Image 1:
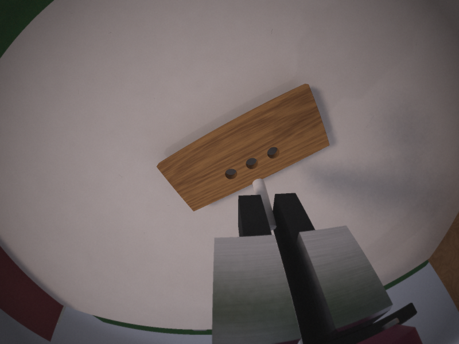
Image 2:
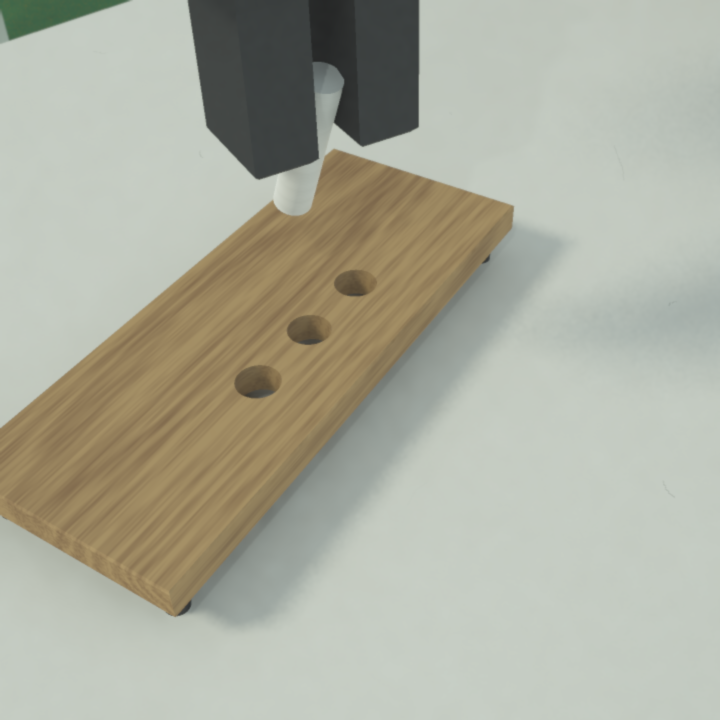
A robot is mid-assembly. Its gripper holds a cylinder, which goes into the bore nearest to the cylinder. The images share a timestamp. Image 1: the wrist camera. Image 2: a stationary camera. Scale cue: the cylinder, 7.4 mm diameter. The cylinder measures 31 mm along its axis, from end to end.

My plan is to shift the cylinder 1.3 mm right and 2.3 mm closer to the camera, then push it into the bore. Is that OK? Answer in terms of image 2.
Not yet. Swing the cylinder's tail end 12 degrees left and 16 degrees farther from the camera, pivoting on its tip. Then make that move, and push it straight in.
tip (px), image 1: [258, 182]
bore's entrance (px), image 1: [252, 163]
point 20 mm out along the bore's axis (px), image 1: [255, 177]
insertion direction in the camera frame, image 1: [-0.03, -0.49, 0.87]
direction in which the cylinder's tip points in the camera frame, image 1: [-0.11, -0.75, 0.66]
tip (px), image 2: [292, 200]
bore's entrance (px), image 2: [309, 329]
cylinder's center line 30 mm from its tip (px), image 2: [321, 82]
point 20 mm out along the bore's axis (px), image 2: [303, 253]
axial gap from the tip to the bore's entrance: 30.9 mm
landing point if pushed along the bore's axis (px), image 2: [302, 322]
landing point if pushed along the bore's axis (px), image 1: [251, 160]
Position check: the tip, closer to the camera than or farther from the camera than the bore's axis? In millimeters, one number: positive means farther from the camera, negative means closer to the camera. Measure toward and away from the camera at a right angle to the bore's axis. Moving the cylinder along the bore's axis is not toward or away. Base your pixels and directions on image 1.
-2.6
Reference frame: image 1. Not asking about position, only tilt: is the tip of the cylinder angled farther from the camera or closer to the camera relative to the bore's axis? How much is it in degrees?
closer, 20 degrees
